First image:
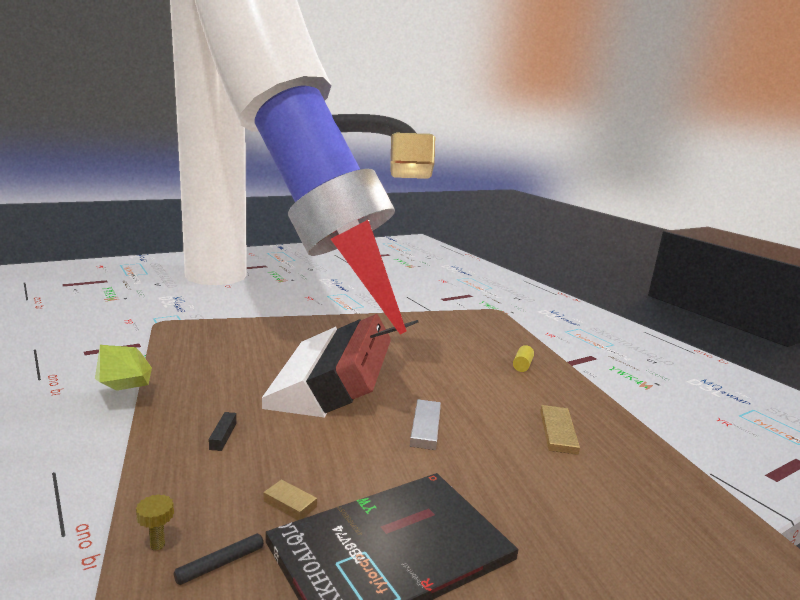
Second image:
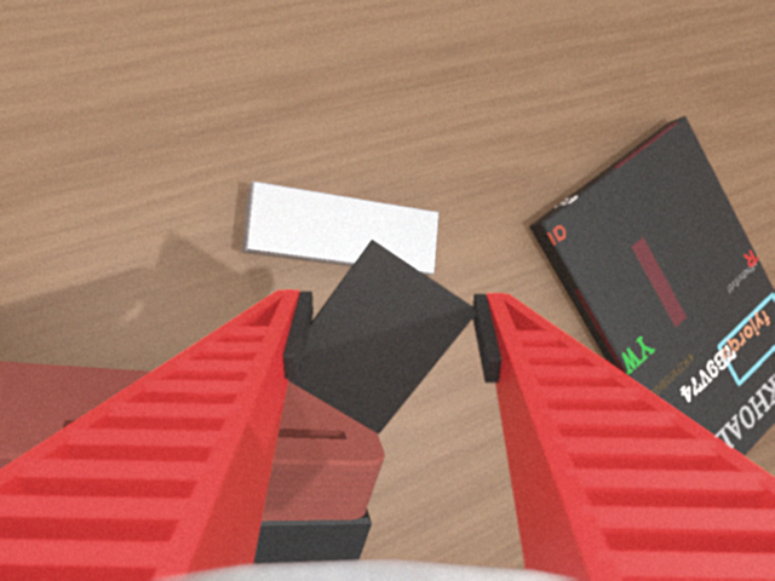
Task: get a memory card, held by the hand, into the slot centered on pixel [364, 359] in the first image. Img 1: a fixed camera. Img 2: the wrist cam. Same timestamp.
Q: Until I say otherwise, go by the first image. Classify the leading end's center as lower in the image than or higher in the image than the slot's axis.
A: higher

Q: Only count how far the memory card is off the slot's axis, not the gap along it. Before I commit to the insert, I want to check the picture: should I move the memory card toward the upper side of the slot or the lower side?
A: Move it toward the lower side in the picture.

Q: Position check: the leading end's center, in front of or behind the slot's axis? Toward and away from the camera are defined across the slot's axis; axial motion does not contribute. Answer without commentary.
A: in front

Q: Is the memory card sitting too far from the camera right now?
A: No

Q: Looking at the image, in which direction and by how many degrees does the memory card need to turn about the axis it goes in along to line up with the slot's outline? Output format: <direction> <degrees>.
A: counterclockwise 16

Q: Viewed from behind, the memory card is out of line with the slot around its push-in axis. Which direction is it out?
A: Clockwise

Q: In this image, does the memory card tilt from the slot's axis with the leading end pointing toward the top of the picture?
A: yes

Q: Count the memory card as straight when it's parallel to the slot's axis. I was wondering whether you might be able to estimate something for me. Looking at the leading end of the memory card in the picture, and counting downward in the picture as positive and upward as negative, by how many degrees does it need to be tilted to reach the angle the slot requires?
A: +6°

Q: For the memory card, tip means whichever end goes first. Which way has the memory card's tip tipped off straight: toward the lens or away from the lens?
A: Away from the lens, by 20°.

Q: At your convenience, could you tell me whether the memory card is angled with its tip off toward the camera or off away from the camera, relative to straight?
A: Away

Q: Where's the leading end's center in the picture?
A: (378, 333)

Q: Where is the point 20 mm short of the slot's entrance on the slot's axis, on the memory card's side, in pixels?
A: (386, 350)

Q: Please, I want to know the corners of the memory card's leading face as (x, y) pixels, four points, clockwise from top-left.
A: (369, 335), (386, 328), (387, 331), (370, 338)

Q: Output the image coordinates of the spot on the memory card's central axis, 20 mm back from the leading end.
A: (398, 327)

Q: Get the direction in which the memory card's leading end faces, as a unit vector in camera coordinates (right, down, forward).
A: [-0.78, 0.26, 0.57]

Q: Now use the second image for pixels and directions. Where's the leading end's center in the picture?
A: (328, 402)

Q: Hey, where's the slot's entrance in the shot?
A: (294, 433)

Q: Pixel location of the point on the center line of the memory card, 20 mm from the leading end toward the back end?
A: (387, 325)

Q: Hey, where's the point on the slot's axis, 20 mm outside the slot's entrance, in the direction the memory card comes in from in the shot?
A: (313, 361)

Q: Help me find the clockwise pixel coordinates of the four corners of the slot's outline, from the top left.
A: (238, 426), (344, 430), (347, 439), (239, 436)

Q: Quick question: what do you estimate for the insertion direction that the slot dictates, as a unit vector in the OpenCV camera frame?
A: [-0.27, 0.87, 0.41]

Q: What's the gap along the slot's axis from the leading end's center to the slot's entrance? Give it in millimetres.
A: 21 mm

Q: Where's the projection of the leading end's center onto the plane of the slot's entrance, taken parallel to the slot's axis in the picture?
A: (305, 482)

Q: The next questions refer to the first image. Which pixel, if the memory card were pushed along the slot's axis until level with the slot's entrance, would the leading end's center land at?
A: (355, 343)

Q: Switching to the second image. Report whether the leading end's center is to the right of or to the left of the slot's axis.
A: right

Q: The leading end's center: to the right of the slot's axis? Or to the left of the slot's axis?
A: right

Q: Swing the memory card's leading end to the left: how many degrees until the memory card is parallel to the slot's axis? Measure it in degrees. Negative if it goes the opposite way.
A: -20

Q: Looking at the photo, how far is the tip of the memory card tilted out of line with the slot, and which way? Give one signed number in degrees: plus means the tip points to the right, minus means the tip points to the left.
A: -20°
